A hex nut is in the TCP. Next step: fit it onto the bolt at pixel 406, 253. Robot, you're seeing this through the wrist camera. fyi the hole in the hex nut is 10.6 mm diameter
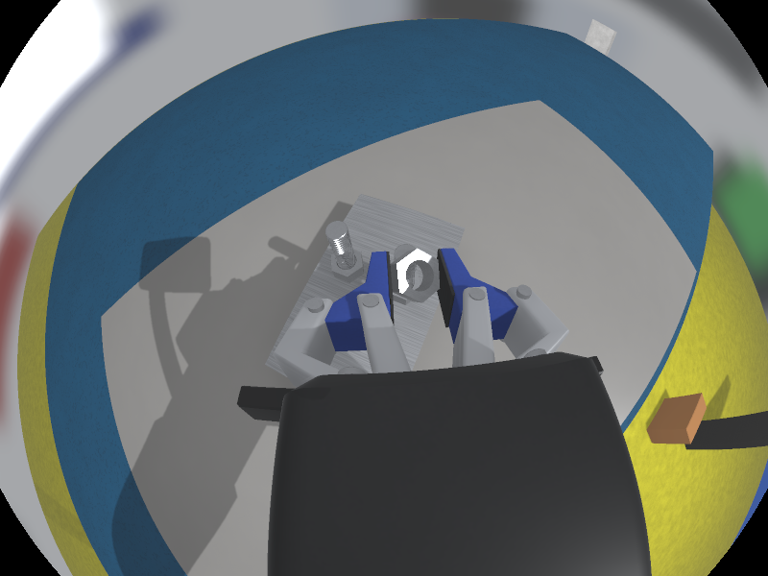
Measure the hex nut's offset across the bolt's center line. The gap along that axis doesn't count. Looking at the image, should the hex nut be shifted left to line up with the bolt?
Yes
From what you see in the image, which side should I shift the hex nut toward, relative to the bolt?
The left
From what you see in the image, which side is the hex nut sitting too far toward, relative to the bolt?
The right
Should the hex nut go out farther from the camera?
Yes
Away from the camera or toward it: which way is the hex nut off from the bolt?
toward
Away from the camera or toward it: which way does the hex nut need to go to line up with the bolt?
away
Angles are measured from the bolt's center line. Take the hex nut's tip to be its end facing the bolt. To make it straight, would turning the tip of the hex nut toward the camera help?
Yes
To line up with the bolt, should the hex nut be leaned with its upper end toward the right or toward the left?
Its upper end should be leaned toward the left.
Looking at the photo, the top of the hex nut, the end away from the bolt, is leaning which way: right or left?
right
